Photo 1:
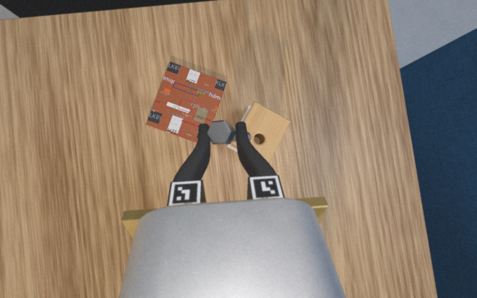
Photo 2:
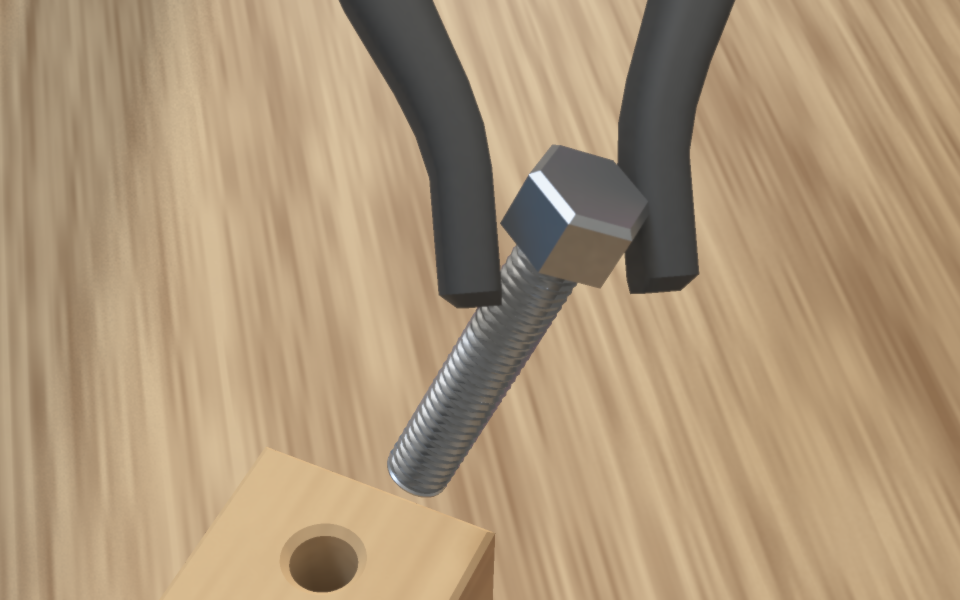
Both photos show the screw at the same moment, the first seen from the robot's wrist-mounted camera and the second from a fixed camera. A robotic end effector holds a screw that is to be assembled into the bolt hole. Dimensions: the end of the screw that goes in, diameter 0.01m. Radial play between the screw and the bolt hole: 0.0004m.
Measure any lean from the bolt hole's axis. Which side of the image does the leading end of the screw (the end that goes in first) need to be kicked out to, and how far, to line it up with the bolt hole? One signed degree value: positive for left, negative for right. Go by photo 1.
23°
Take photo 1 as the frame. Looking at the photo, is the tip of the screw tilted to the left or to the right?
To the right.
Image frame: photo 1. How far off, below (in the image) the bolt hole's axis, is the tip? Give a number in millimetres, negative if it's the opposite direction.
0.5
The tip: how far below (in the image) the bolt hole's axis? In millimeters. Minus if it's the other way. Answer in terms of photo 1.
0.5
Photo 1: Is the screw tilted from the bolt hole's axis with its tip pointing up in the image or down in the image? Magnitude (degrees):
up, 2°
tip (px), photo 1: (246, 137)
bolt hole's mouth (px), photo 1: (259, 138)
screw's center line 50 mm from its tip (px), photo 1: (223, 133)
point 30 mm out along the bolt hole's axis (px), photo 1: (264, 135)
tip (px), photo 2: (415, 473)
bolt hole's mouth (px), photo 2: (323, 558)
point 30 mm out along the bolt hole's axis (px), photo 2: (313, 436)
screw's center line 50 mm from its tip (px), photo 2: (562, 237)
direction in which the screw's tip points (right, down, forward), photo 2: [-0.41, 0.68, 0.61]
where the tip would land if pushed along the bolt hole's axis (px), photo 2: (417, 551)
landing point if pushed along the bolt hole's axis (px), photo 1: (244, 139)
